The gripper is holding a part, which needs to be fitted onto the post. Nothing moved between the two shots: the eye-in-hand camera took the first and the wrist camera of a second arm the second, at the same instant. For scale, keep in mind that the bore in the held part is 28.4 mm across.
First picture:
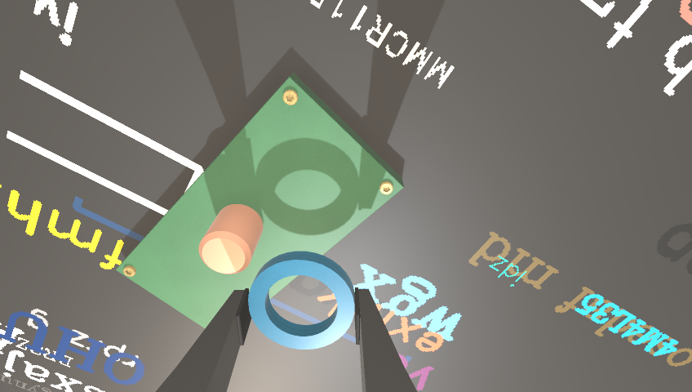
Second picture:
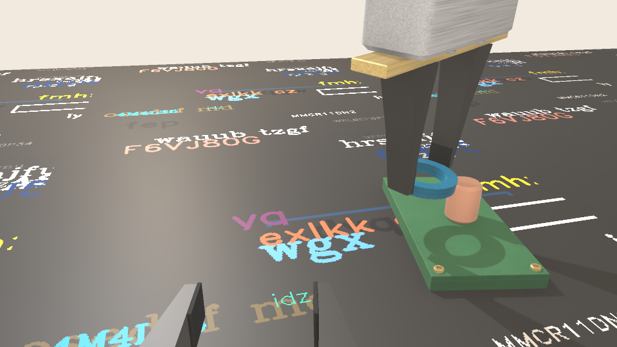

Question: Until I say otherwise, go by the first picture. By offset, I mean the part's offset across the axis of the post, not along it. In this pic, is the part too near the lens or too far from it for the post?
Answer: Too far
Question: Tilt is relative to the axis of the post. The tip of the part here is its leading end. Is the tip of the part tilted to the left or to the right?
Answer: The tip is tilted to the right.
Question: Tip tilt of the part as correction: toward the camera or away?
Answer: As correction, the tip should be tilted 5.9° toward the camera.
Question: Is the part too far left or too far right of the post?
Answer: right
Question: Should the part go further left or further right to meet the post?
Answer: left
